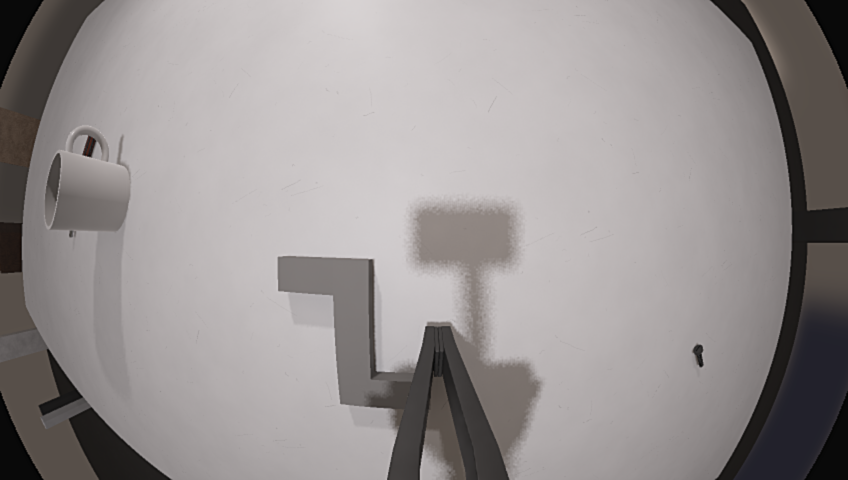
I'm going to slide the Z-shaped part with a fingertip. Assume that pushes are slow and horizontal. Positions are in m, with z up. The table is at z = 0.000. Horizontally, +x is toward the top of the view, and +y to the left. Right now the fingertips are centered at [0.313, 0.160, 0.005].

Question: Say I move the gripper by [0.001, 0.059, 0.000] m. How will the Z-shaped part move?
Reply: It slides along with almost no turn.

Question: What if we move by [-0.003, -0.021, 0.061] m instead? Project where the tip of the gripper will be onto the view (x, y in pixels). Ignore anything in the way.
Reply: [494, 389]
